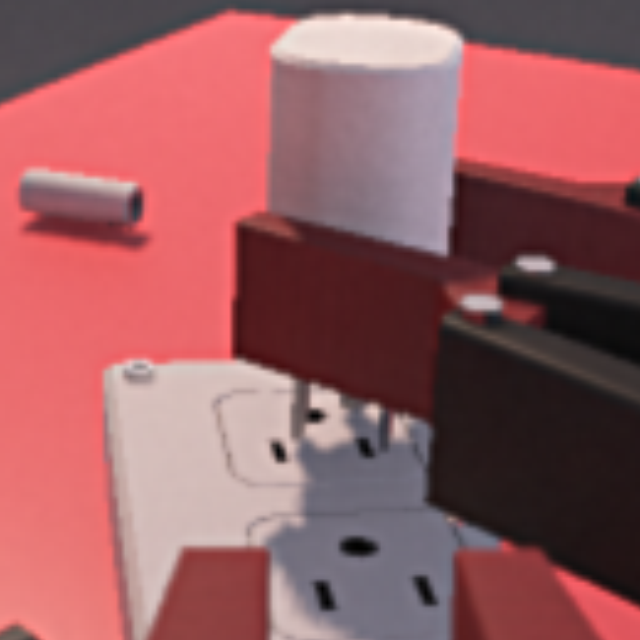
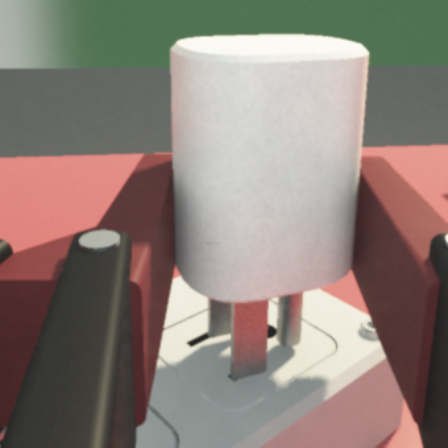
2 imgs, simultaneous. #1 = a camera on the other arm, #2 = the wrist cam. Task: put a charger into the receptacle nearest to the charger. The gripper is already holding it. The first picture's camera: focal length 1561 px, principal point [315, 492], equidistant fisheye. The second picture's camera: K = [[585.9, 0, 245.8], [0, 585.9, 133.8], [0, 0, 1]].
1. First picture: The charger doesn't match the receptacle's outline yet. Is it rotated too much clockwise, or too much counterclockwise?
It's rotated too much clockwise.
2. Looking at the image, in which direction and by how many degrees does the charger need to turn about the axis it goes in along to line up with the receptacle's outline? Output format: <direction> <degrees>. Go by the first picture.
counterclockwise 20.0
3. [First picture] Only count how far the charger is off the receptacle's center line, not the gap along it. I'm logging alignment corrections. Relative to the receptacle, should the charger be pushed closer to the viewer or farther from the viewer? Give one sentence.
It should be pushed closer to the viewer.
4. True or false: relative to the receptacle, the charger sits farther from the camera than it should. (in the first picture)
True
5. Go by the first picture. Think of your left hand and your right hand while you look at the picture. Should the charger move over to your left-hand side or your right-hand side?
It should move over to the left-hand side.
